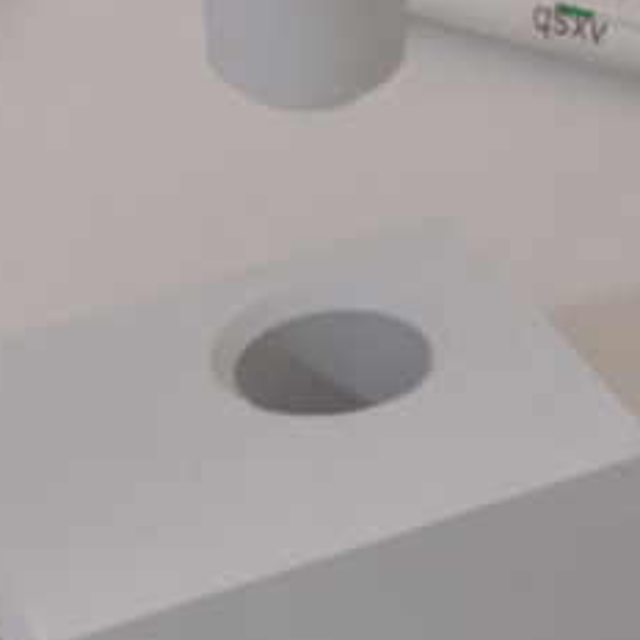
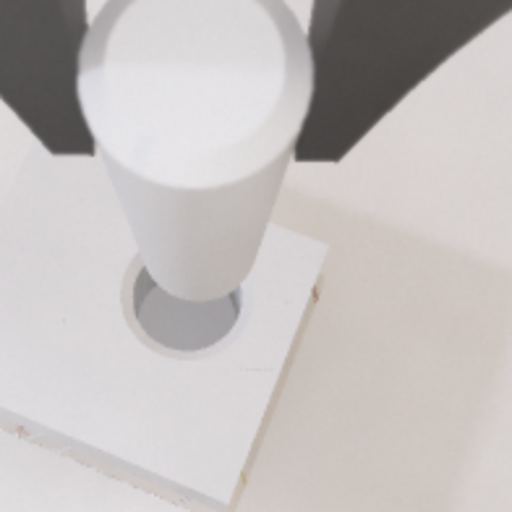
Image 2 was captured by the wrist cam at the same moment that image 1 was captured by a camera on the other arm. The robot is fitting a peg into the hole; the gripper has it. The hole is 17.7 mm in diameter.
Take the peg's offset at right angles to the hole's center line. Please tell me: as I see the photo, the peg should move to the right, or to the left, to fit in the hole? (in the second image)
To the left
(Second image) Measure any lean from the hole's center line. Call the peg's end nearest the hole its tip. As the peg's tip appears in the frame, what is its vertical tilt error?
Tip tilted up
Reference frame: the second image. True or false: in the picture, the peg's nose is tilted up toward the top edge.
True
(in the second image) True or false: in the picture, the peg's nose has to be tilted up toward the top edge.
False
